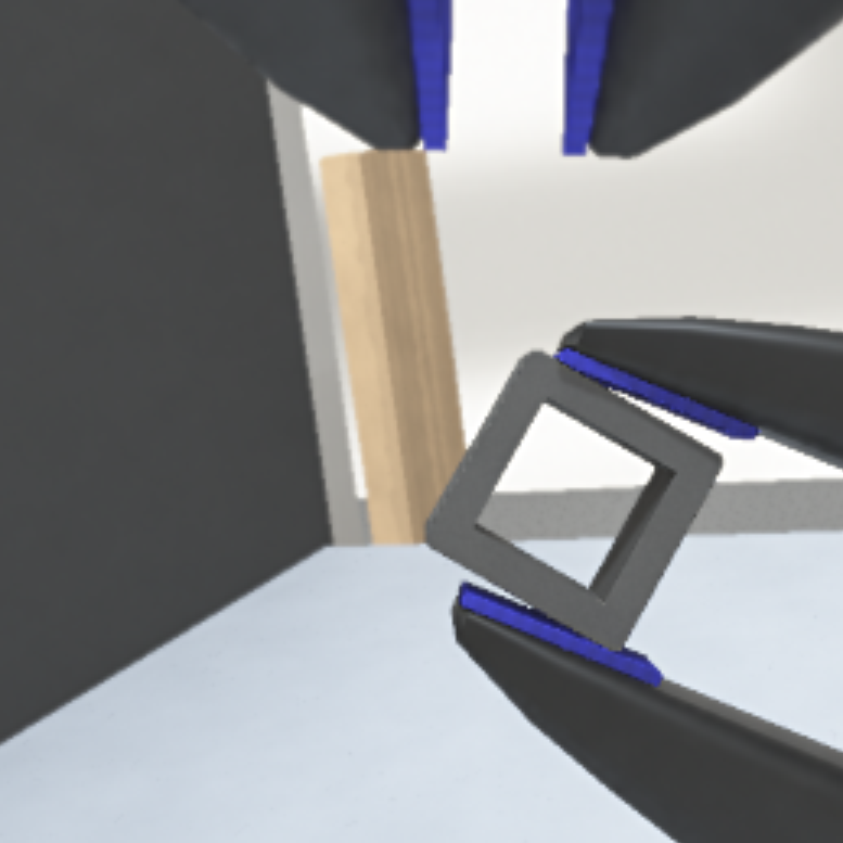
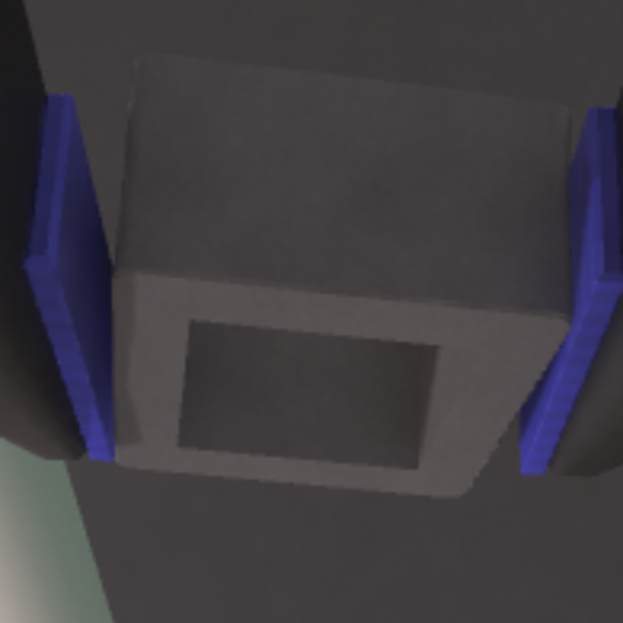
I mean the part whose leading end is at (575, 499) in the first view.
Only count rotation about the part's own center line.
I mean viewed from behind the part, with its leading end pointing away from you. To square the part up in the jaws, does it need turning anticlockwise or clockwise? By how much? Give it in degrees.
Clockwise, 7.5°
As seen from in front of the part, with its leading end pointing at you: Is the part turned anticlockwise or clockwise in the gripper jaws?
Clockwise
